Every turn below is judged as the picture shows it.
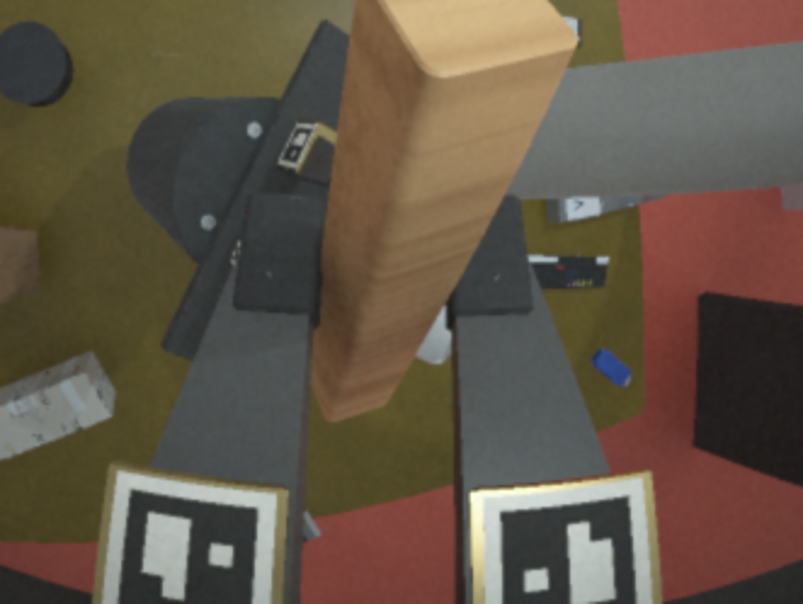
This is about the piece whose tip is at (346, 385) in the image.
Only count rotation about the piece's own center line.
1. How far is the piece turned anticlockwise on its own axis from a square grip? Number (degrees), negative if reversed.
24
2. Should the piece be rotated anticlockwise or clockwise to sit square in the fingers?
clockwise
